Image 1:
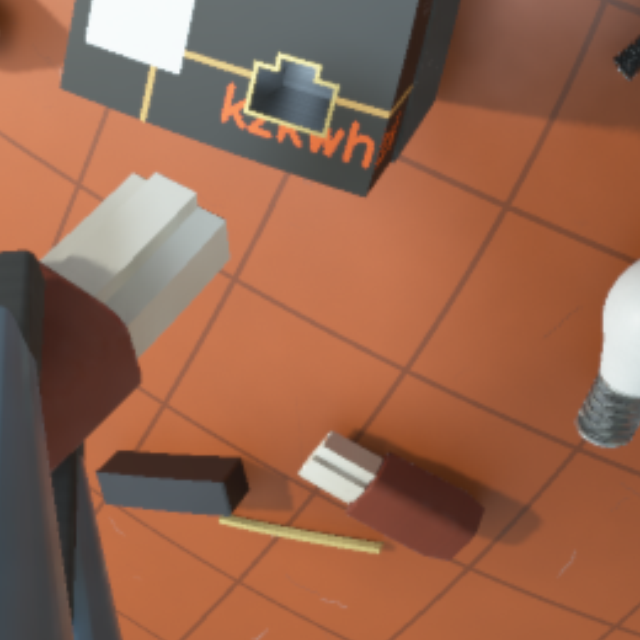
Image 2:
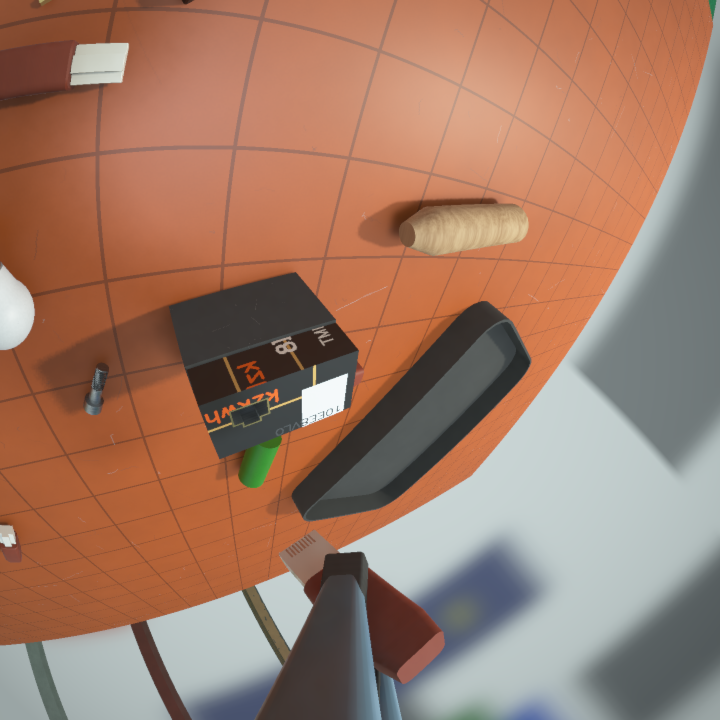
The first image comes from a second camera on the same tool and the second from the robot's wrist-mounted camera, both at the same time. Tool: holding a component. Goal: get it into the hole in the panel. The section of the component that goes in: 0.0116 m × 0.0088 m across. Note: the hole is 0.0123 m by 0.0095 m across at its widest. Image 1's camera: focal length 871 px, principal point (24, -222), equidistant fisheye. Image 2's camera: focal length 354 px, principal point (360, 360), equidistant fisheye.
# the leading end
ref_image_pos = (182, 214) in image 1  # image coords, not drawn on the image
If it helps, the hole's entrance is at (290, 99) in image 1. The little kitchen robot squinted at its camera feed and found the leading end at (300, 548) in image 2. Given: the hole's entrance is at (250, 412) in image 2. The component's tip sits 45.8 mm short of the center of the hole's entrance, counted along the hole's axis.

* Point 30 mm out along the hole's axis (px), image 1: (204, 165)
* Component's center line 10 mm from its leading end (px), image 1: (116, 282)
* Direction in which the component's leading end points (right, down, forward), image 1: [0.70, -0.41, 0.58]
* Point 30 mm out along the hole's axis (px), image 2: (289, 490)
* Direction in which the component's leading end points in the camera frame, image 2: [-0.63, -0.16, 0.76]
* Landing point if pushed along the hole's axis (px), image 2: (237, 421)
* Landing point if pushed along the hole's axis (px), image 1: (323, 97)
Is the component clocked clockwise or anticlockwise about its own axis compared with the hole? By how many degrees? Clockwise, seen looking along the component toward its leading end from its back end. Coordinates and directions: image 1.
Anticlockwise, 2 degrees
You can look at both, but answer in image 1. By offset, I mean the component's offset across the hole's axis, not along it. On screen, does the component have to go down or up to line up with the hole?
Down
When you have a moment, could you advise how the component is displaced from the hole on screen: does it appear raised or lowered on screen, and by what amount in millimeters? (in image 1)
Raised, 1.0 mm
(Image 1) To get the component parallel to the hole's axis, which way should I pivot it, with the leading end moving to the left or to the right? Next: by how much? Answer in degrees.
Left, 14 degrees
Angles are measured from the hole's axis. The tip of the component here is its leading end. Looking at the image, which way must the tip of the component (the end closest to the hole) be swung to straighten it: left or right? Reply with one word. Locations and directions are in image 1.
left
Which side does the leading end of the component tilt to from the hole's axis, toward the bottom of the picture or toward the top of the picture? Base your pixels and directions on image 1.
Up
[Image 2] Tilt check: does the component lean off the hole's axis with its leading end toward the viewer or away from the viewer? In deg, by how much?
Away, 29 degrees
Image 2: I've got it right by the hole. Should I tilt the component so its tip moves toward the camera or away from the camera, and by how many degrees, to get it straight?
Tip toward the camera, 29°
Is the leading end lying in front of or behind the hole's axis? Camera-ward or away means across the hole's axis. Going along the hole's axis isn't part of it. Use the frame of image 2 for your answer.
Behind
